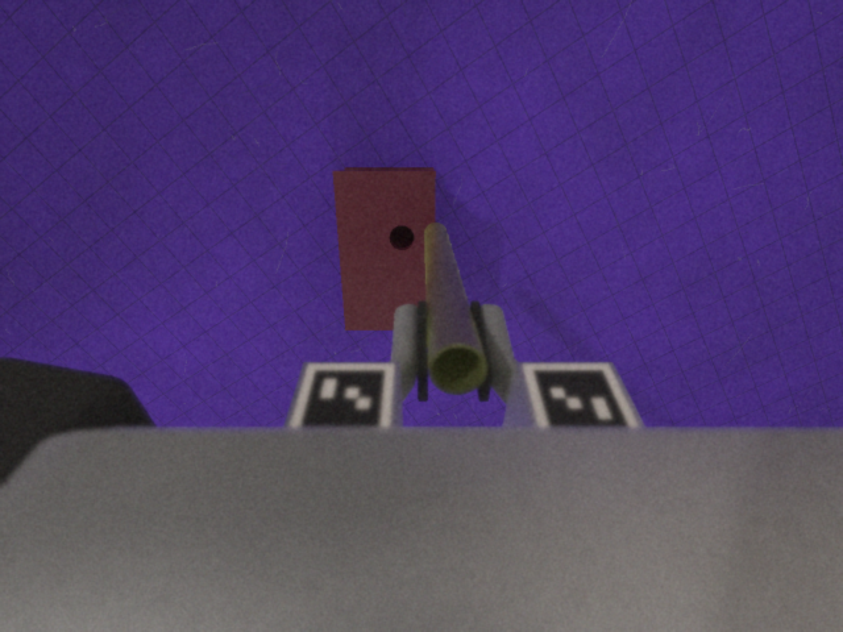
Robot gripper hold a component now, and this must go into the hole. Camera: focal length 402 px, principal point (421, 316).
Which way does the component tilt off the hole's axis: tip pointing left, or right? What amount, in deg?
0 degrees

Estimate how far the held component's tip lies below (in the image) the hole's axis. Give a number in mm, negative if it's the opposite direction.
-4.4

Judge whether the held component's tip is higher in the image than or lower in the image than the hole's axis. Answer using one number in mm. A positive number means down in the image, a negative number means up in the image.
-4.4

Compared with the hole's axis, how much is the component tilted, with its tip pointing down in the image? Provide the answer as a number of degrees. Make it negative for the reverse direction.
0

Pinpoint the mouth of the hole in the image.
(401, 238)

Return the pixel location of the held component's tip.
(435, 233)

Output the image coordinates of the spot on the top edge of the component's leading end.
(435, 222)

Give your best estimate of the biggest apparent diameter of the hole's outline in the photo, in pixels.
25

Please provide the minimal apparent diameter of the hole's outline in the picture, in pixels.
24

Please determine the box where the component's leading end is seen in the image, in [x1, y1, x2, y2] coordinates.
[424, 222, 447, 245]

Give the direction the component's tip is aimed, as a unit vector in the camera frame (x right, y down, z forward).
[0.00, -0.39, 0.92]

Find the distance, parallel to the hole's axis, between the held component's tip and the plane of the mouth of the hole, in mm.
Can't tell exactly from nearly end-on: roughly 0 to 21 mm. A look from the side would settle it.

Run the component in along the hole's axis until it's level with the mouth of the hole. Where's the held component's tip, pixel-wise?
(434, 228)
